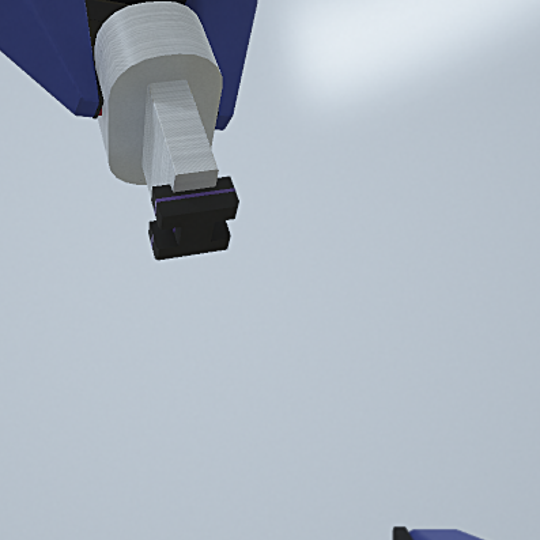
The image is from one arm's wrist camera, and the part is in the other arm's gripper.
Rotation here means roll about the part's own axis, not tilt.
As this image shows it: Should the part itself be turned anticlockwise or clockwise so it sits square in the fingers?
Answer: Clockwise
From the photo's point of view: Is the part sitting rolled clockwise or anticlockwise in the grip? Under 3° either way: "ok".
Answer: Anticlockwise
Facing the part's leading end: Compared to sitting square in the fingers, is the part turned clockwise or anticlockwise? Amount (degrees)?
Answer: Anticlockwise, 18°
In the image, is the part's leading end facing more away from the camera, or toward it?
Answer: Toward
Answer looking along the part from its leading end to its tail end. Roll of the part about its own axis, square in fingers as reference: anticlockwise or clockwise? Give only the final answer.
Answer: Anticlockwise
